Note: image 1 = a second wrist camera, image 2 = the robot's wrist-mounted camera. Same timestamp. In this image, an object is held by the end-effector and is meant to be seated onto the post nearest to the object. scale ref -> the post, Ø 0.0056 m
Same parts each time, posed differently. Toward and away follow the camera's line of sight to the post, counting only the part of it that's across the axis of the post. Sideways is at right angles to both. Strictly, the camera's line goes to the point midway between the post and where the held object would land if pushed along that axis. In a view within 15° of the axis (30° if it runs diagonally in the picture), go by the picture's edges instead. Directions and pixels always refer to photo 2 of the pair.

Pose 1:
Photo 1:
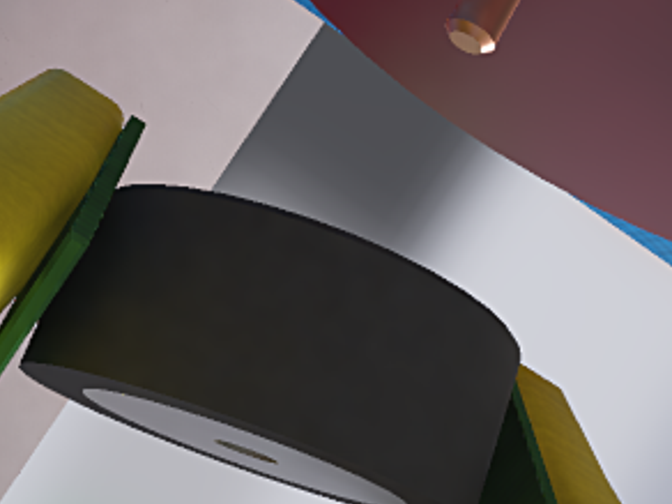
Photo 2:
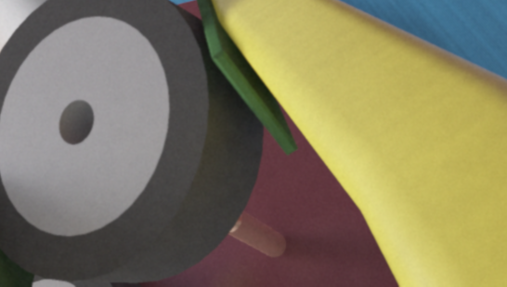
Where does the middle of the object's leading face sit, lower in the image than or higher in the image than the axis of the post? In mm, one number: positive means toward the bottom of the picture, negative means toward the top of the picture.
-4

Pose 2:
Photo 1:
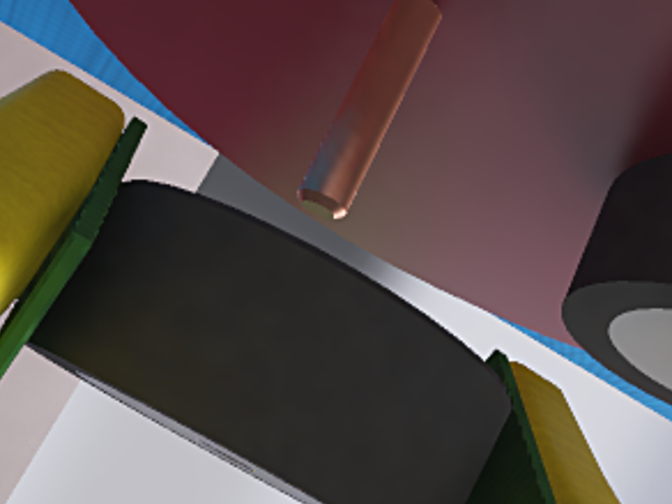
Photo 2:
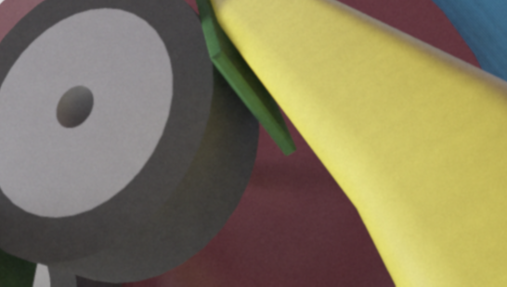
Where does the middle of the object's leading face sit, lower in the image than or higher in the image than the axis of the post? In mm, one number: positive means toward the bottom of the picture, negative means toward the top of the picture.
+3

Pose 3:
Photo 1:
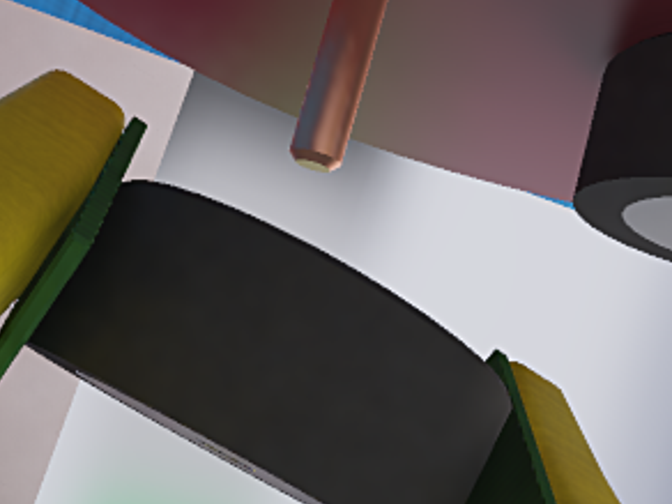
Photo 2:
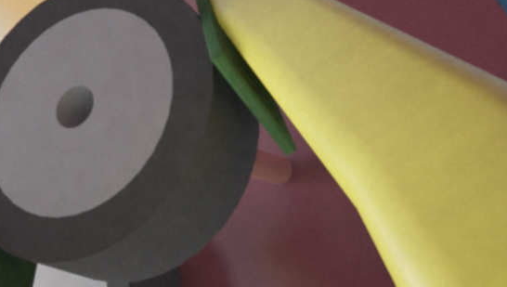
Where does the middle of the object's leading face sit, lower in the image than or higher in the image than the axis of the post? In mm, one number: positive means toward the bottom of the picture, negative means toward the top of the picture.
+3

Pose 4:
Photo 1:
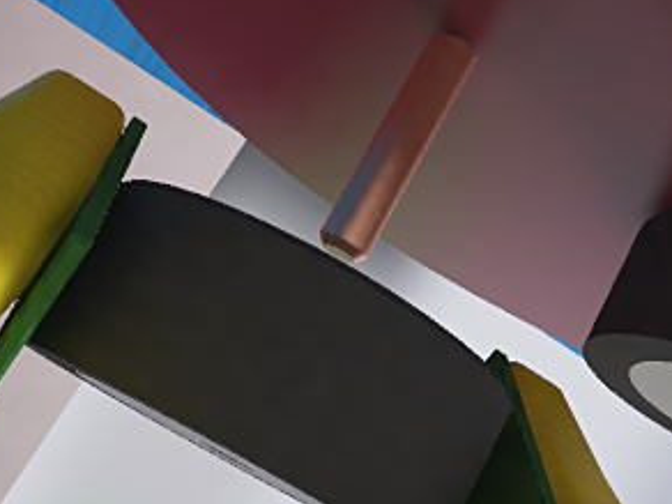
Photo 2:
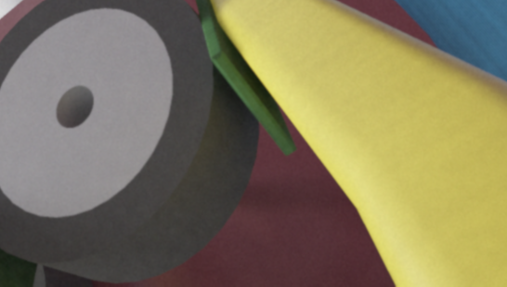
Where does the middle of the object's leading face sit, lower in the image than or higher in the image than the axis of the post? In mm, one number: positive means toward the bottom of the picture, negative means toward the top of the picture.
0
